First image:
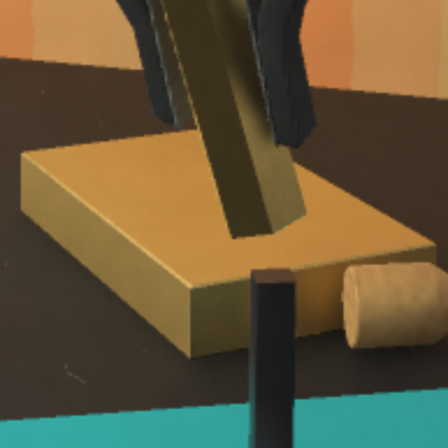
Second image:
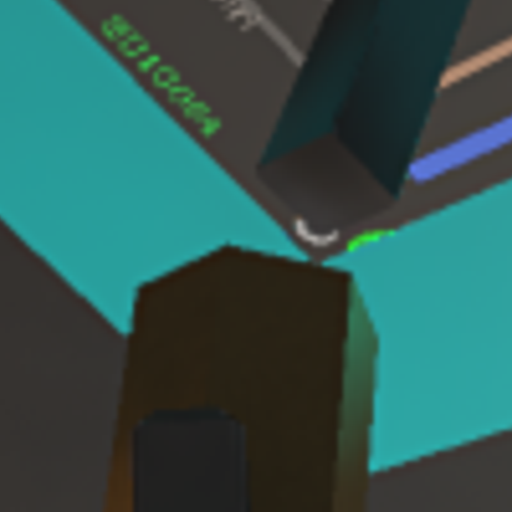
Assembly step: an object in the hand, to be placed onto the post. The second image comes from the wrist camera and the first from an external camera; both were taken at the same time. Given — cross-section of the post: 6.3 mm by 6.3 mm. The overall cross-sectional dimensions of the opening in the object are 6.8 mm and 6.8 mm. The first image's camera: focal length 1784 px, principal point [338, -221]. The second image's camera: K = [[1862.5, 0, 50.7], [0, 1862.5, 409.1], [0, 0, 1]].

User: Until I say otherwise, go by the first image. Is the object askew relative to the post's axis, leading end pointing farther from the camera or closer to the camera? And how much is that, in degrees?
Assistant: Farther, 3 degrees

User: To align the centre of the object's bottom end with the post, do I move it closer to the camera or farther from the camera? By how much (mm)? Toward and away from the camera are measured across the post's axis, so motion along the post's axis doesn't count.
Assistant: Closer, 2.8 mm

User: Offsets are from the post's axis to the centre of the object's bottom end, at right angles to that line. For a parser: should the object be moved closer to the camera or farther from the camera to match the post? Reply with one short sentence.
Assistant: It should be moved closer to the camera.

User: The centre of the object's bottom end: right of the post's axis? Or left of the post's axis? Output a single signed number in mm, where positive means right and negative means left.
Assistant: -1.3

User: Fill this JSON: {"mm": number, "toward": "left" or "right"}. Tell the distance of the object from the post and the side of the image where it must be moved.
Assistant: {"mm": 1.3, "toward": "right"}

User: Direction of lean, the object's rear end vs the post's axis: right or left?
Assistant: Left

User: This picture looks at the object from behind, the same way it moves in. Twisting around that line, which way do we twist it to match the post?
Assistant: Clockwise.

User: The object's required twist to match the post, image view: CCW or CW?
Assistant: CW
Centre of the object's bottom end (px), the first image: [266, 219]
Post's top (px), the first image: [273, 275]
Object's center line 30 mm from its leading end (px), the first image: [216, 44]
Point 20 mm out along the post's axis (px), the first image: [275, 152]
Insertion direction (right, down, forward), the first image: [-0.02, 1.00, 0.08]
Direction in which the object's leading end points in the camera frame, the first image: [0.26, 0.96, 0.14]
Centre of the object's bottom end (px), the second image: [258, 309]
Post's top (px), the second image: [325, 187]
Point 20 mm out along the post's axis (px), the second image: [223, 439]
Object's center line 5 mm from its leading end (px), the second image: [250, 384]
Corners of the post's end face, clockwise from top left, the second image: [252, 170], [330, 130], [399, 204], [319, 240]
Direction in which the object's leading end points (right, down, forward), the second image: [0.14, -0.88, 0.45]
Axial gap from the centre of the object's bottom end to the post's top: 8.2 mm
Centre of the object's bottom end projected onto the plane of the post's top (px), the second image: [298, 213]
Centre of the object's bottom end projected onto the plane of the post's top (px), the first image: [265, 269]

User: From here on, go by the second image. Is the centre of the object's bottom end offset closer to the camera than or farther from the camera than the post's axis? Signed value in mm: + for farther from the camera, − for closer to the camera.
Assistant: 2.9
